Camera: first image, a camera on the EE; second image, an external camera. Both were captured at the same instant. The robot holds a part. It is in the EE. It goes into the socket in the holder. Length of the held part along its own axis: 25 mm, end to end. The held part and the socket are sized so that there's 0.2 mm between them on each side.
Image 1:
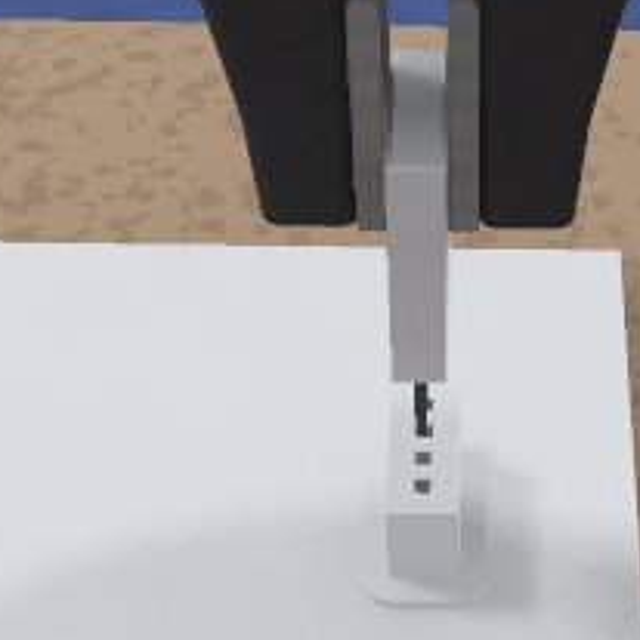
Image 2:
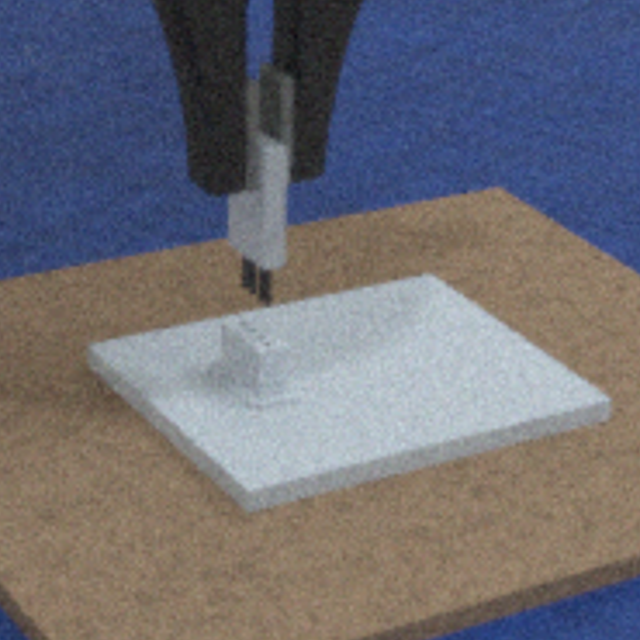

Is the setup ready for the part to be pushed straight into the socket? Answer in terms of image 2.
Yes. It's lined up and straight, so slide it straight in.
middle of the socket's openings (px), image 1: (424, 443)
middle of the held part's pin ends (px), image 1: (423, 387)
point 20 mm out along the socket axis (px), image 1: (419, 242)
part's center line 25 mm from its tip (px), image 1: (418, 109)
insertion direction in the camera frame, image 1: [-0.03, 0.70, 0.72]
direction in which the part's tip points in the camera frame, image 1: [-0.03, 0.69, 0.72]
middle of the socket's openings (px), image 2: (255, 333)
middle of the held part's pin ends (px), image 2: (256, 296)
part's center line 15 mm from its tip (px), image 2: (257, 202)
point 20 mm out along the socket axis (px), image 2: (257, 209)
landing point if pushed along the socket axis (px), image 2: (255, 333)
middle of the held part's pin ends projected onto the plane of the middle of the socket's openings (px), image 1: (424, 443)
